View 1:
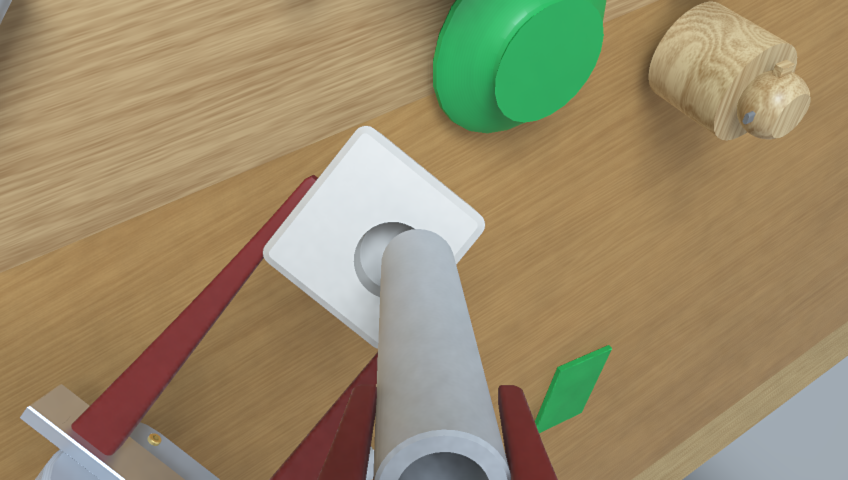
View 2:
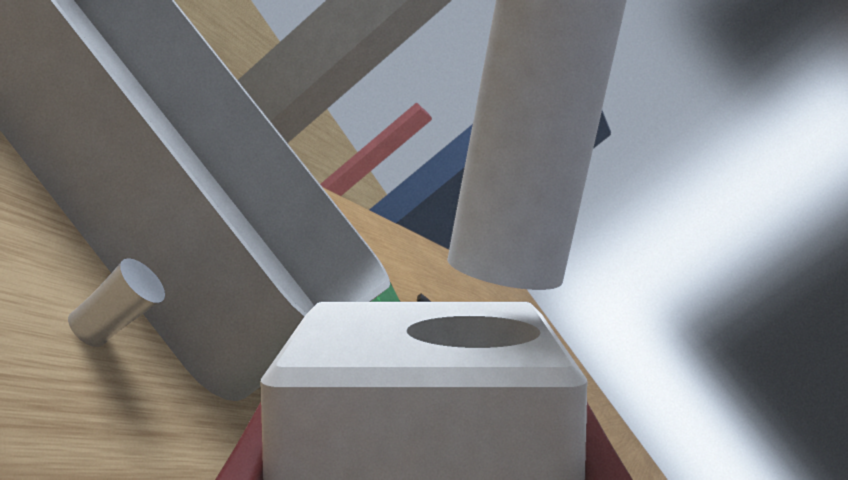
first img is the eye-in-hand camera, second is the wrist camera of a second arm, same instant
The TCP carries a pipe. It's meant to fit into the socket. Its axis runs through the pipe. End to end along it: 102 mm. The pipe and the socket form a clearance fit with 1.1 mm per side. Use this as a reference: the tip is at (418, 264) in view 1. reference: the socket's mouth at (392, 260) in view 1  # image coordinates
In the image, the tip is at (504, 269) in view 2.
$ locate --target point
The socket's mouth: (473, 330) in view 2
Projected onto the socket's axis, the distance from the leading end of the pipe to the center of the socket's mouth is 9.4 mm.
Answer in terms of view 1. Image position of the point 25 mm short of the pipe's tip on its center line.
(421, 297)
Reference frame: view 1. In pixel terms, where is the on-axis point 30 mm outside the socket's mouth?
(385, 275)
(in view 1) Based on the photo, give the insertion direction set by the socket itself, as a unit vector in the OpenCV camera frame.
[0.02, -0.09, 1.00]
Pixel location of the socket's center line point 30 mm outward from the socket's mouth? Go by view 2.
(474, 147)
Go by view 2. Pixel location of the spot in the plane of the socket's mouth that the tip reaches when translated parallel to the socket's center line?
(504, 323)
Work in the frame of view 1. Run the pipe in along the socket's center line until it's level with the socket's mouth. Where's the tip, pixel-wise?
(418, 260)
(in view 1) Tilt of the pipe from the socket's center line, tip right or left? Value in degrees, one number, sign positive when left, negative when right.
3.4
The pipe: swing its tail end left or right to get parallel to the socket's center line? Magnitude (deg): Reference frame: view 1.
Left, 3.4°
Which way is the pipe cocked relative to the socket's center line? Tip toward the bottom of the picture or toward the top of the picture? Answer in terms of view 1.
Up
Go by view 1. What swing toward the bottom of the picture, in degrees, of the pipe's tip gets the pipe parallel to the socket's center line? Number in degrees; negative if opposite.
11.4
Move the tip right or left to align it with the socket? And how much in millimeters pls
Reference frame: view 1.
Left, 7.4 mm
